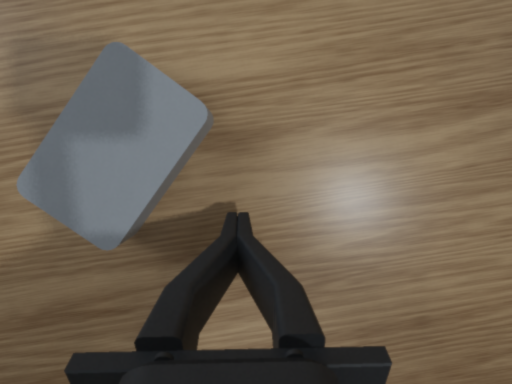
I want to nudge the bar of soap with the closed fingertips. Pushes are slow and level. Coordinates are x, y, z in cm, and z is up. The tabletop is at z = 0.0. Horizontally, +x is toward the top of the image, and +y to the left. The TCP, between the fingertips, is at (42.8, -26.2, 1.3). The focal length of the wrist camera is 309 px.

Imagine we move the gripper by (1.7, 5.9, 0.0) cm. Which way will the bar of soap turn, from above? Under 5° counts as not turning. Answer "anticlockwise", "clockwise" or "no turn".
clockwise

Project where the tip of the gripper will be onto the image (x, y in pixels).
(115, 198)

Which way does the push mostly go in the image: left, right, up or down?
left
